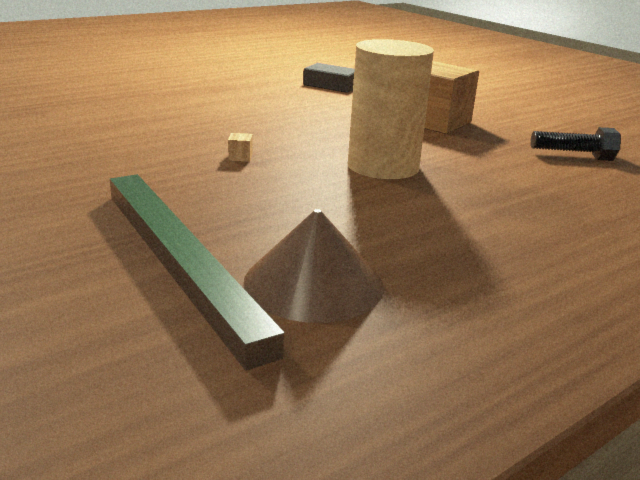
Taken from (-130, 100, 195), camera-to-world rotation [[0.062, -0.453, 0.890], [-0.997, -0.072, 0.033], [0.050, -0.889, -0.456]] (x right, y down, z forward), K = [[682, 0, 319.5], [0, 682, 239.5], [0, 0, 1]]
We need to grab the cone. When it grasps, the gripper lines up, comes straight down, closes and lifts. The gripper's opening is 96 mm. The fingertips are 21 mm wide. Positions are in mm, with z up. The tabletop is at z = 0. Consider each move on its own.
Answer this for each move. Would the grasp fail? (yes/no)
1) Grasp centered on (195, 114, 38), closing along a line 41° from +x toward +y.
yes
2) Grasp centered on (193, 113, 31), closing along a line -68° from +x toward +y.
yes
